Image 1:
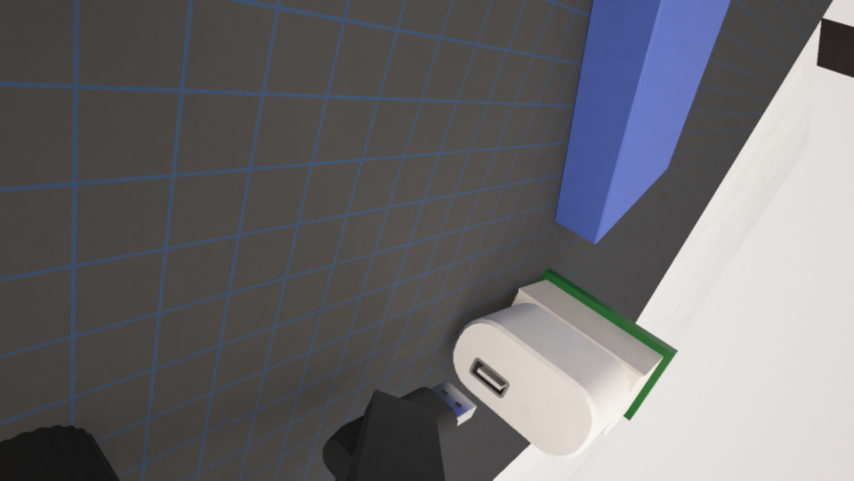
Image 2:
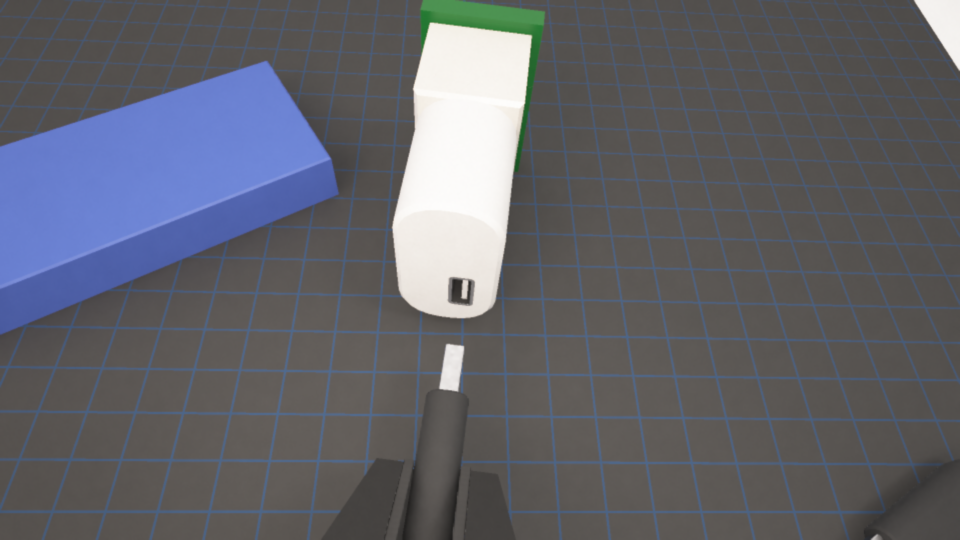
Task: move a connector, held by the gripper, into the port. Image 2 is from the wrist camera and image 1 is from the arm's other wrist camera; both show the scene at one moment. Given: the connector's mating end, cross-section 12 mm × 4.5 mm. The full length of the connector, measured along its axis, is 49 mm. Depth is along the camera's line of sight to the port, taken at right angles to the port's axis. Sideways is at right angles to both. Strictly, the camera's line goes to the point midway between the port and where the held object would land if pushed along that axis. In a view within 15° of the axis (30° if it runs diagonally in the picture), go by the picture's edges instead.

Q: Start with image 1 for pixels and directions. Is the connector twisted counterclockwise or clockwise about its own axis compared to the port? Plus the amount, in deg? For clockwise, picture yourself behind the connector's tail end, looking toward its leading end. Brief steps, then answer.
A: Across its leading end, its midline runs from (444, 385) to (474, 411)
Matched to the port, that would run from (444, 385) to (474, 411)
So it's rolled about 0°
So: 0°
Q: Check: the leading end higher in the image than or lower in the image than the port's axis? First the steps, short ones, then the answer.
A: Leading end at (458, 398), port at (488, 377)
Gap along the axis ≈ 18.5 mm
Pushed straight in, it lands at (489, 380)
Its miss has a component of 3.0 px toward the bottom of the picture
Scale that way ≈ 3.2 px/mm
Offset = 3.0 / 3.2 = 0.9 mm
So: Lower
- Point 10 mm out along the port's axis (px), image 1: (473, 386)
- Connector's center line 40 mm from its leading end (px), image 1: (367, 450)
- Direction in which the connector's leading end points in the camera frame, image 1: [0.59, -0.07, 0.81]
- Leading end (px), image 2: (454, 354)
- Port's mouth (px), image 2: (461, 291)
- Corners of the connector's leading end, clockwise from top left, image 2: (446, 343), (464, 345), (462, 365), (445, 363)
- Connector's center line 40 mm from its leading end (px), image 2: (429, 526)
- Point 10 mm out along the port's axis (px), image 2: (456, 325)
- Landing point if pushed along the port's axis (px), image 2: (464, 290)
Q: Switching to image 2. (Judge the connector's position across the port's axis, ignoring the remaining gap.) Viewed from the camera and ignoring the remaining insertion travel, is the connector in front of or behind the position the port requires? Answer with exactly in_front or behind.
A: in_front
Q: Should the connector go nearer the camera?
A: No
